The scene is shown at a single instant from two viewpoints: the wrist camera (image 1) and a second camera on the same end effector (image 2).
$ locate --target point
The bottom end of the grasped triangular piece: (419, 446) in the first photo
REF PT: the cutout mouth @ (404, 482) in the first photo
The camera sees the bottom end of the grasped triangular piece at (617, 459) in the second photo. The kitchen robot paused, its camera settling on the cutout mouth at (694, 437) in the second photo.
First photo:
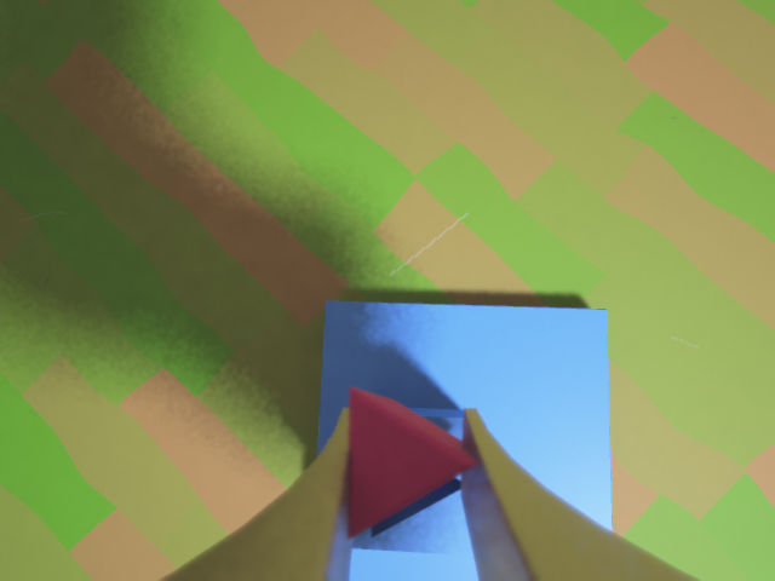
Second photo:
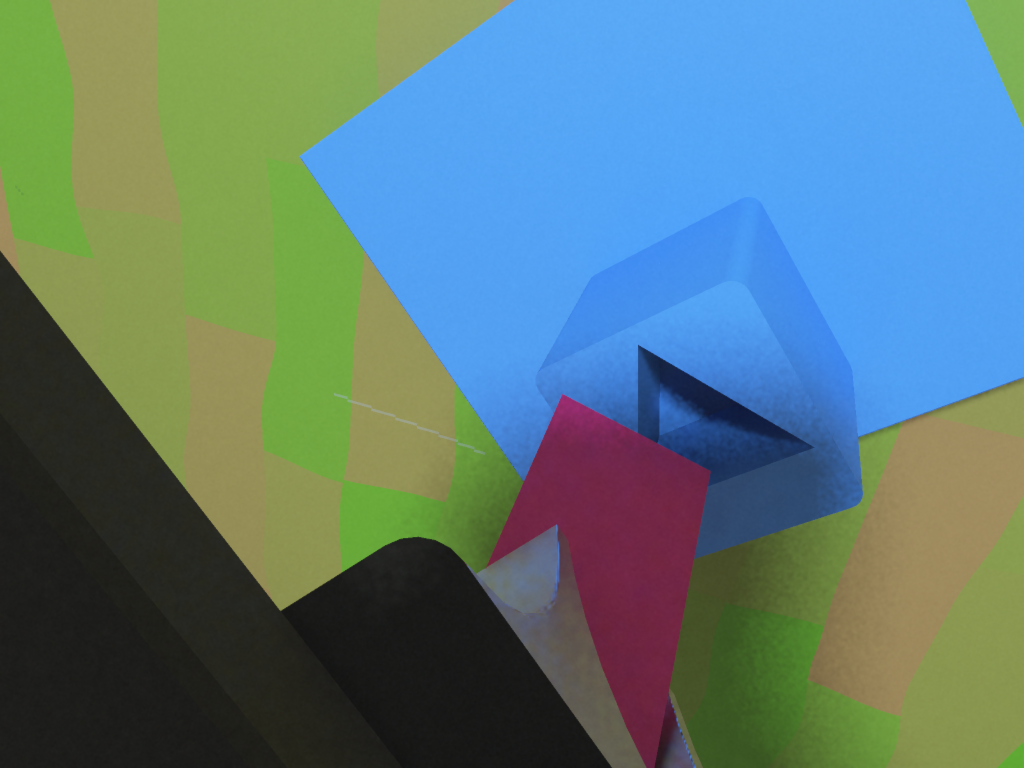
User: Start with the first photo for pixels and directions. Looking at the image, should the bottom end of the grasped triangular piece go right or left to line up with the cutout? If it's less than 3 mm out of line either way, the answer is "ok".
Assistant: Left
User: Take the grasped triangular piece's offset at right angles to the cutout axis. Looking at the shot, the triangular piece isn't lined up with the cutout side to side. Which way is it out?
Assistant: Right
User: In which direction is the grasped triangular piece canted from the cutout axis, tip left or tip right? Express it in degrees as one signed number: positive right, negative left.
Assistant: 5
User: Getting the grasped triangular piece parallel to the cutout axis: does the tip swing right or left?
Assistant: Left
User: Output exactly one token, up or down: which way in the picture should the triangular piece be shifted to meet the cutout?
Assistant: down
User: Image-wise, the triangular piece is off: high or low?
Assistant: High
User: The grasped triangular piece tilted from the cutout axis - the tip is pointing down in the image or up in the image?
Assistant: Down
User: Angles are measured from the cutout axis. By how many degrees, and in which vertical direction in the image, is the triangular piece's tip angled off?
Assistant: 4° down
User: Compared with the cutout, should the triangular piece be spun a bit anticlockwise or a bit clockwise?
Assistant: clockwise
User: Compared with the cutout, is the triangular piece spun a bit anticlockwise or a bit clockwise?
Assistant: anticlockwise
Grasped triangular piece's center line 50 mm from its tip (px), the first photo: (392, 461)
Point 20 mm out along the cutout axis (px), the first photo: (401, 500)
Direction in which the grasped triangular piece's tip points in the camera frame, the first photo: [0.14, 0.23, 0.96]
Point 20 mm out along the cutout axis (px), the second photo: (676, 524)
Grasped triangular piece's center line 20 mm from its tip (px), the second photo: (583, 563)
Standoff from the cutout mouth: 4.8 mm
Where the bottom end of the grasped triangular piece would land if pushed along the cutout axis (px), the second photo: (623, 441)
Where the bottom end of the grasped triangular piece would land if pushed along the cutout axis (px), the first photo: (419, 443)
